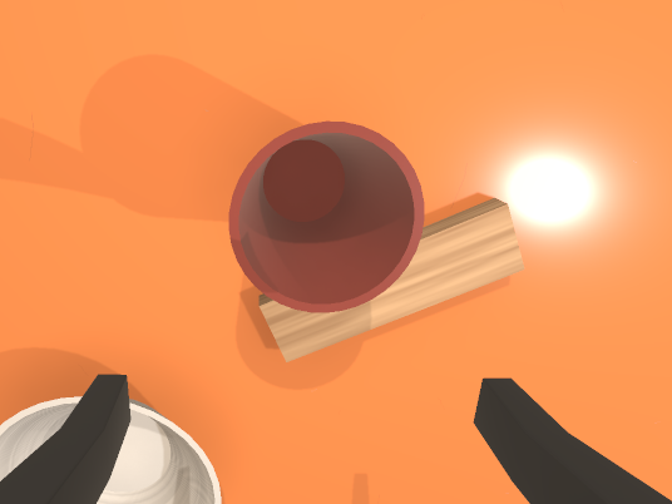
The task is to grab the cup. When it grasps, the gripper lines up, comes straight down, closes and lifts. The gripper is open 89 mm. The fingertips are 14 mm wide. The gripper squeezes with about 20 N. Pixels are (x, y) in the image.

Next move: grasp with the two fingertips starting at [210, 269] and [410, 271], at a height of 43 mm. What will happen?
A finger catches its edge, and pushes it aside.
